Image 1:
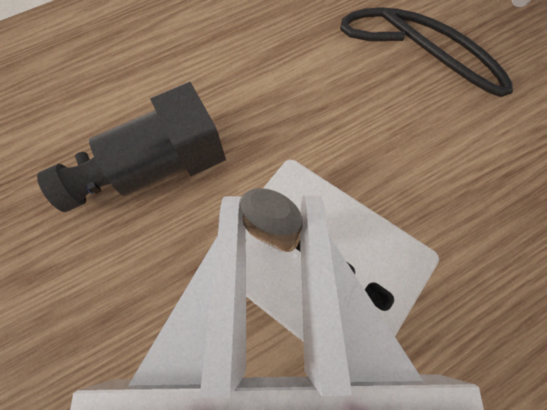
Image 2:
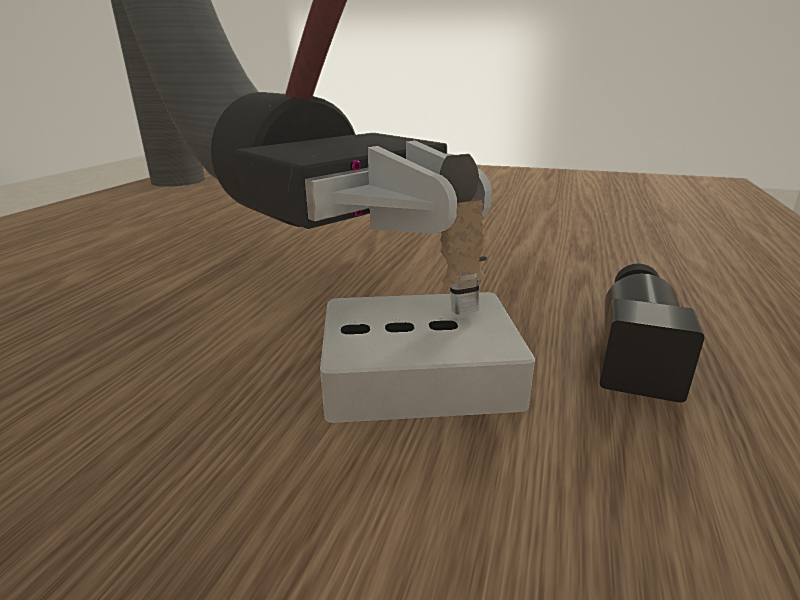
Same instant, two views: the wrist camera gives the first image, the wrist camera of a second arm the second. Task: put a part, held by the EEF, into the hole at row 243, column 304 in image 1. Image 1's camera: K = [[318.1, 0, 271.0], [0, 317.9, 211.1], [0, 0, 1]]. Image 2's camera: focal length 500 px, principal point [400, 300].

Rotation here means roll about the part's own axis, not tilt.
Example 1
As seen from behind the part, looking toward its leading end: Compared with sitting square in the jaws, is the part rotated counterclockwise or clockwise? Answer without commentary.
Clockwise

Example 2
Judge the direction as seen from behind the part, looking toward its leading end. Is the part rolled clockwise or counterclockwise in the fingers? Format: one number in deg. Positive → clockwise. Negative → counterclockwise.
26
